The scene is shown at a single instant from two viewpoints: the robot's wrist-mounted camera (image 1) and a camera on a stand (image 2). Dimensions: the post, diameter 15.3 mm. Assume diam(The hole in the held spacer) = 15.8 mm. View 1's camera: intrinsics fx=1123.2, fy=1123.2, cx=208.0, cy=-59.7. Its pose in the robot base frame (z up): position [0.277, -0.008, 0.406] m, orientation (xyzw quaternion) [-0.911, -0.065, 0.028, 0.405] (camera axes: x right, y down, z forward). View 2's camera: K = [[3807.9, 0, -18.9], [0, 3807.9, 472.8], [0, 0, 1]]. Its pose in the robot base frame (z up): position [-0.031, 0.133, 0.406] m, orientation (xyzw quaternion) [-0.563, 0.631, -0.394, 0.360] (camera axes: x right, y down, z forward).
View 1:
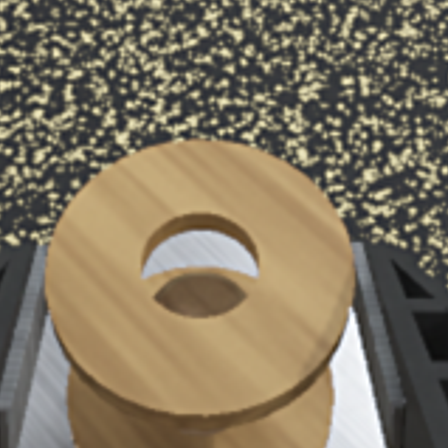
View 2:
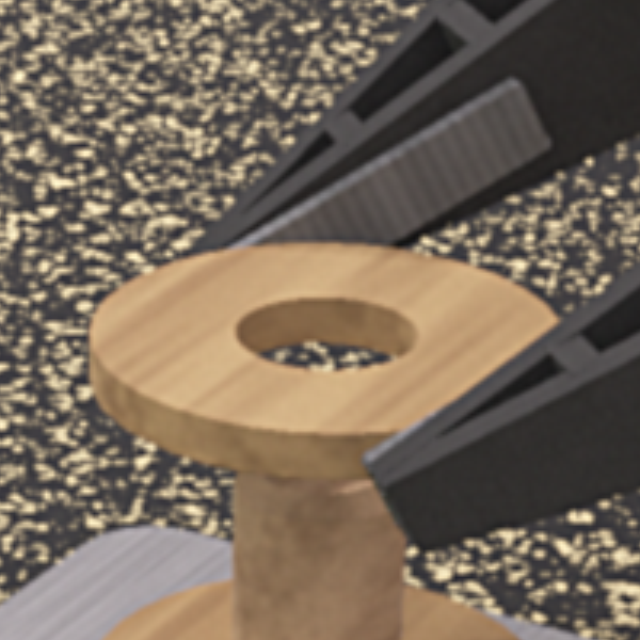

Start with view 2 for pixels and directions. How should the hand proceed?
It's lined up and straight, so slide it straight on.
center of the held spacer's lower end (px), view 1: [200, 281]
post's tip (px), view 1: [200, 312]
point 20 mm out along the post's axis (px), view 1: [200, 230]
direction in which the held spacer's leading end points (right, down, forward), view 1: [0.00, 0.74, 0.67]
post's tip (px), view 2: [321, 465]
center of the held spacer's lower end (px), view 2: [325, 379]
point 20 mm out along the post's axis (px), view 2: [327, 253]
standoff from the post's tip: 8.2 mm
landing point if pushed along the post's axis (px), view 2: [322, 465]
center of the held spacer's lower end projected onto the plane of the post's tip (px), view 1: [200, 313]
